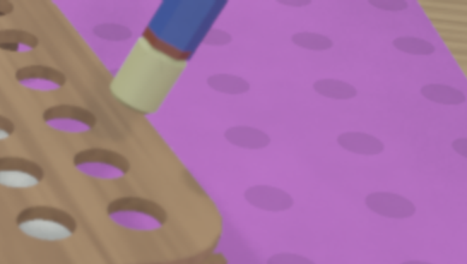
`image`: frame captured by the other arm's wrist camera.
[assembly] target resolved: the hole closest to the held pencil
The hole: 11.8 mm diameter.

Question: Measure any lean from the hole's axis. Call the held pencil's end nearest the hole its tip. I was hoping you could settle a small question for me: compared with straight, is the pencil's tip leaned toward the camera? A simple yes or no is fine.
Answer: Yes
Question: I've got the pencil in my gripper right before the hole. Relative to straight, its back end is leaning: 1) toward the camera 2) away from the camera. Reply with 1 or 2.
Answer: 2
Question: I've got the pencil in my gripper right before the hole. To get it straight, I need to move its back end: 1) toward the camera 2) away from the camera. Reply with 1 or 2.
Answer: 1
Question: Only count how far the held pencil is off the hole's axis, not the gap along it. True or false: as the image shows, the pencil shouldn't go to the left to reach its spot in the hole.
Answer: False
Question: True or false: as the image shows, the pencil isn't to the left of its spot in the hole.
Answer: True
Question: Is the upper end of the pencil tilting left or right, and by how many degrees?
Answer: Right, 19 degrees
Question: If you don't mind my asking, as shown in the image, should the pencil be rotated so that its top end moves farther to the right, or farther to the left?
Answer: Its top end should move 19° farther to the left.
